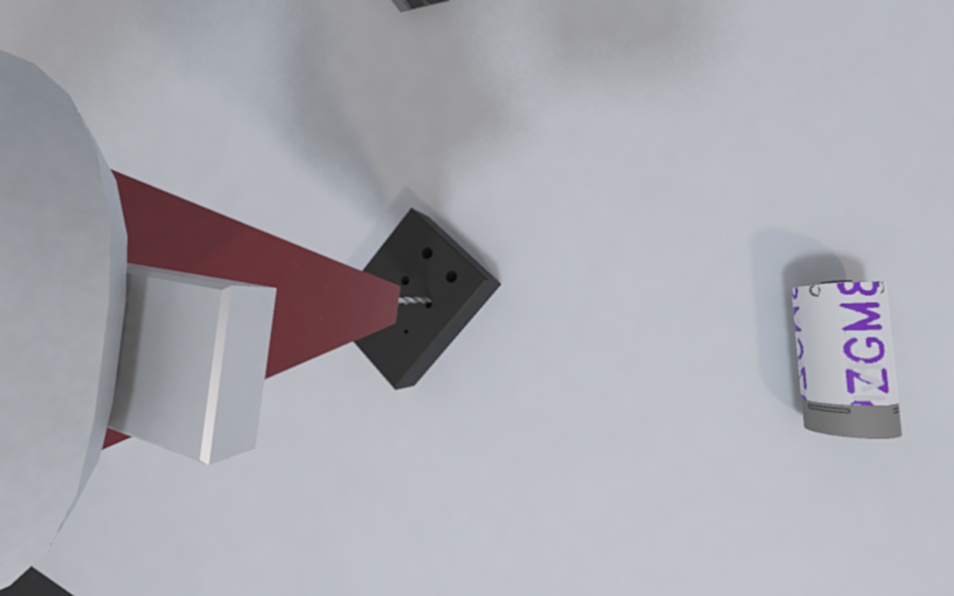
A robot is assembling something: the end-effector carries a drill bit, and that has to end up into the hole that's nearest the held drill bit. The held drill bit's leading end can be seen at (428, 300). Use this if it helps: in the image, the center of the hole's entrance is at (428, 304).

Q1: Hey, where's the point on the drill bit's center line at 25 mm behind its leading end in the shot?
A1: (401, 301)
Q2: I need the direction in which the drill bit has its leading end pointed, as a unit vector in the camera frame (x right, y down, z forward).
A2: [0.32, -0.01, 0.95]
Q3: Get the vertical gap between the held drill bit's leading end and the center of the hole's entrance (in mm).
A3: 0.3 mm
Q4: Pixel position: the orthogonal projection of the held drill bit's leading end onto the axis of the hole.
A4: (428, 304)
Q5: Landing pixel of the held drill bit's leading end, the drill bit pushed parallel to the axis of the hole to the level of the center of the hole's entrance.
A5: (428, 300)
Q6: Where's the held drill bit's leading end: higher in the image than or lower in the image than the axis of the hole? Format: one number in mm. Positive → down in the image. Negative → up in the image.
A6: -2.0
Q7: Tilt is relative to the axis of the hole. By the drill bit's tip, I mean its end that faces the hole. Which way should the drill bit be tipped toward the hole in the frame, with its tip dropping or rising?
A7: dropping
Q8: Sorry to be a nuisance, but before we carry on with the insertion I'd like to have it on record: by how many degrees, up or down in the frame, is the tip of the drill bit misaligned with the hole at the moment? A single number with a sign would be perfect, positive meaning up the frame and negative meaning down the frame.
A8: +5°
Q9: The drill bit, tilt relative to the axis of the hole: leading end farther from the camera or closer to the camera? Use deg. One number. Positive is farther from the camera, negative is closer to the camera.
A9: +2
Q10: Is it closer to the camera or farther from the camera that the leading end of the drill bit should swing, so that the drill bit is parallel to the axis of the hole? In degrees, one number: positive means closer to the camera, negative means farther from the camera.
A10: +2
